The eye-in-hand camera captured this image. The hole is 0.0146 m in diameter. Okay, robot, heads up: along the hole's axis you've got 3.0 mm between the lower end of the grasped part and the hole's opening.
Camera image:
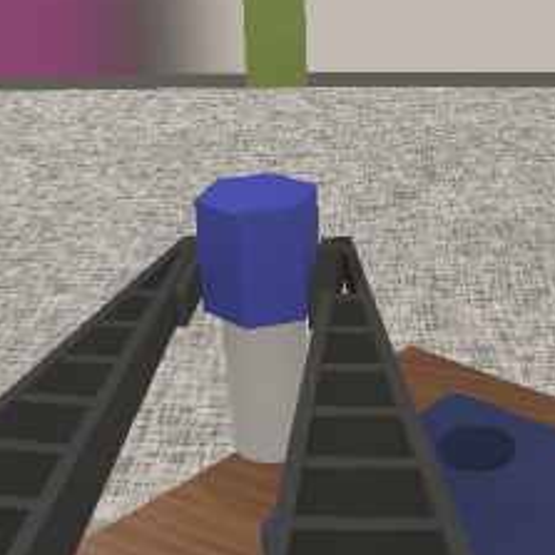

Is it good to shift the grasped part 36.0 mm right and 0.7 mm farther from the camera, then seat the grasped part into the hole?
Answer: Yes. It's already straight, so go ahead.
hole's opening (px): (476, 447)
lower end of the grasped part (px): (272, 440)
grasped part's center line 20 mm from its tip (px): (265, 341)
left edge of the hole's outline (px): (435, 449)
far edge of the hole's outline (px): (472, 425)
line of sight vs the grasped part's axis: 57°
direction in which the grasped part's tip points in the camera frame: [0.00, 0.96, 0.27]
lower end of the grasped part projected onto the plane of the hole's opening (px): (273, 454)
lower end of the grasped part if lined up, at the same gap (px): (476, 434)
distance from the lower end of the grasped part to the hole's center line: 36.0 mm
